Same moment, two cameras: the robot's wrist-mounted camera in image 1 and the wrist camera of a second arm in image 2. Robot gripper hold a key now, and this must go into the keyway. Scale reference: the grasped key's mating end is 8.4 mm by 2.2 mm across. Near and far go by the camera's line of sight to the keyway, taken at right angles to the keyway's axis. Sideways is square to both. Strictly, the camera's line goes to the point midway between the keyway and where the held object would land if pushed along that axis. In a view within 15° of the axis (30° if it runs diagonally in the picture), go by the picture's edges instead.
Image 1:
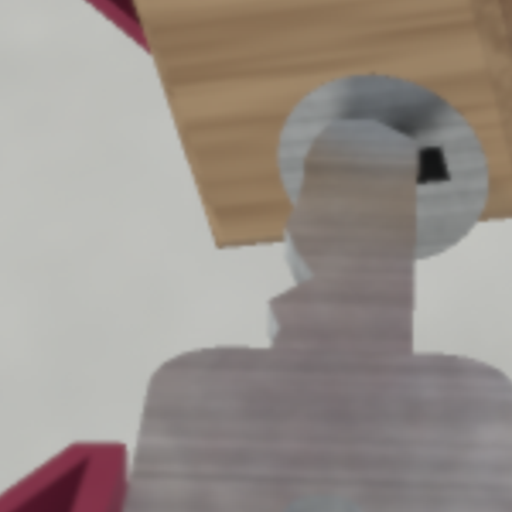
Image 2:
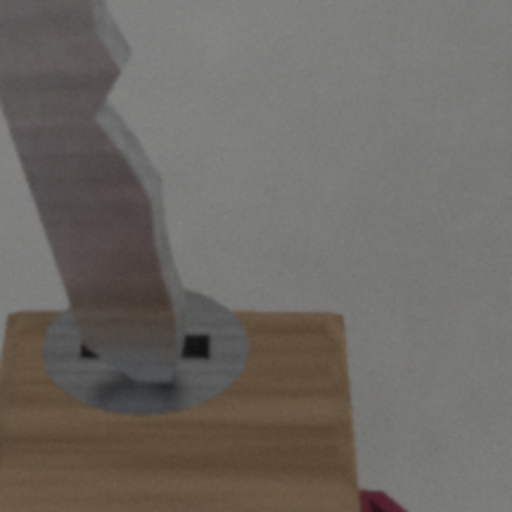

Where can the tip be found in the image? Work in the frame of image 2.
[158, 370]
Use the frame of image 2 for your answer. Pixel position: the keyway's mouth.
[145, 347]
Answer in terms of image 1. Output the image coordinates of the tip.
[354, 134]
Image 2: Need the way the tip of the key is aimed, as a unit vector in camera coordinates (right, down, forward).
[0.21, 0.73, 0.65]
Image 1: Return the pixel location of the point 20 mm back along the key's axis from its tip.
[342, 284]
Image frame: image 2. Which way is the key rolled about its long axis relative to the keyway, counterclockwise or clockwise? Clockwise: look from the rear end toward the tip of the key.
clockwise
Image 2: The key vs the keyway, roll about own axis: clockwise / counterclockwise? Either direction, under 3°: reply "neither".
clockwise
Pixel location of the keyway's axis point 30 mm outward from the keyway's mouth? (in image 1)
[262, 435]
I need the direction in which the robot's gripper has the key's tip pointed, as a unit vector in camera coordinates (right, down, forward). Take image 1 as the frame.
[0.03, -0.52, 0.86]
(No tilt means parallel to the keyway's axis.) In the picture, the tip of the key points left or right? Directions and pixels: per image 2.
right
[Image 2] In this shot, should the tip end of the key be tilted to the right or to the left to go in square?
It should be tilted to the left.
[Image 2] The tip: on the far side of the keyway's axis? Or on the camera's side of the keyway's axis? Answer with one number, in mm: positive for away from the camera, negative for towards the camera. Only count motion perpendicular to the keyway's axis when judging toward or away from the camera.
-3.2
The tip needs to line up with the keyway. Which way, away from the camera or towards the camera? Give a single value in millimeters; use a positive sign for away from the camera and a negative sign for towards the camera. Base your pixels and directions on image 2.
3.2
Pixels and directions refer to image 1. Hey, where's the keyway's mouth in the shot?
[382, 170]
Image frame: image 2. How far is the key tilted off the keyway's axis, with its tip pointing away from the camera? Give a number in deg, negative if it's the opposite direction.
0
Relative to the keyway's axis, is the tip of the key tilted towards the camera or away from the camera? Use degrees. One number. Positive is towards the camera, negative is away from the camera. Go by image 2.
0
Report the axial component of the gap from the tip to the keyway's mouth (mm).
0.5
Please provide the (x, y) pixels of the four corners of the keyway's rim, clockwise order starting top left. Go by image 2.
[82, 334], [209, 335], [209, 359], [79, 359]
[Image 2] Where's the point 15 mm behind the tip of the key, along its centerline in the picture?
[101, 191]
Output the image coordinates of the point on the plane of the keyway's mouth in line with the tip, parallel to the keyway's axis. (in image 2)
[158, 376]
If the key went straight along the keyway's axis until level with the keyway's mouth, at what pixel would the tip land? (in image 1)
[355, 130]
